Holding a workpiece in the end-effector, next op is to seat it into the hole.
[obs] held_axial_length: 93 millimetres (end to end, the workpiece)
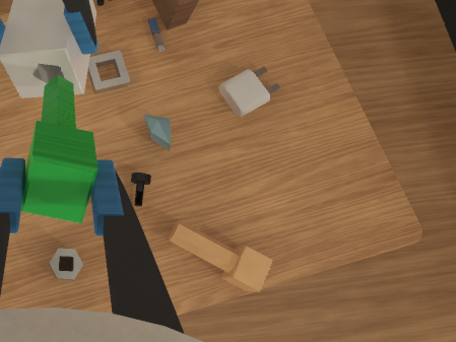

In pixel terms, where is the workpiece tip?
(59, 89)

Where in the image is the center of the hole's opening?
(48, 74)

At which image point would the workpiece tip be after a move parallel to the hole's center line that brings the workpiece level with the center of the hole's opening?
(62, 74)

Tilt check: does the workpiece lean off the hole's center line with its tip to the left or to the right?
left

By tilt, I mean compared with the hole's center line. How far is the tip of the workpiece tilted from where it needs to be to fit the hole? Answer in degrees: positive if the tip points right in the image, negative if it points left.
-3°

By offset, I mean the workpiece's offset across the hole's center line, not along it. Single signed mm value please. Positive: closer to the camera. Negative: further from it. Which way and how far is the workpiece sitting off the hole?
2.4

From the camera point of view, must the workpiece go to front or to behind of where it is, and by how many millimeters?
To behind, 2.4 mm

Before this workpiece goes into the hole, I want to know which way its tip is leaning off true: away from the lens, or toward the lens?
Away from the lens

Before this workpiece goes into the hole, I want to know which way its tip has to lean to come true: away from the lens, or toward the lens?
Toward the lens

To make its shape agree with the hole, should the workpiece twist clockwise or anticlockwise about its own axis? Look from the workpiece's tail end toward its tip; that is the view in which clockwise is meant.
anticlockwise
